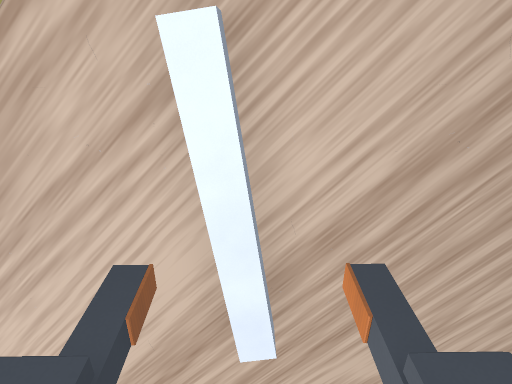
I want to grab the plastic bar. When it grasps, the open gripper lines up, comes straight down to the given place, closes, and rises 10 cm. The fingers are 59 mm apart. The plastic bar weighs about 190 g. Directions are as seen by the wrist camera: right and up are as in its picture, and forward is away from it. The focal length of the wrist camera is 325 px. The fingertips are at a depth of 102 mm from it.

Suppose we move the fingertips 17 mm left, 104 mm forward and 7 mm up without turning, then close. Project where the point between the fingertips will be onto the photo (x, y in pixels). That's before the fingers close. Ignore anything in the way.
(226, 221)

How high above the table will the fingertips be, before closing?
25 mm

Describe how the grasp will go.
It's held firmly, and lifts cleanly.

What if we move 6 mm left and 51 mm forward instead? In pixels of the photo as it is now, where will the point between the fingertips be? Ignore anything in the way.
(238, 247)

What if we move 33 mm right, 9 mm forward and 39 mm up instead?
(347, 155)

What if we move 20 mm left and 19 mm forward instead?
(198, 262)

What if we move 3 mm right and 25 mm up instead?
(258, 196)

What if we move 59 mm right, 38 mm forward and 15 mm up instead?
(389, 217)

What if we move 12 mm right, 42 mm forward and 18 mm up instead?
(279, 210)

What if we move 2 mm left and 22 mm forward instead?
(246, 260)
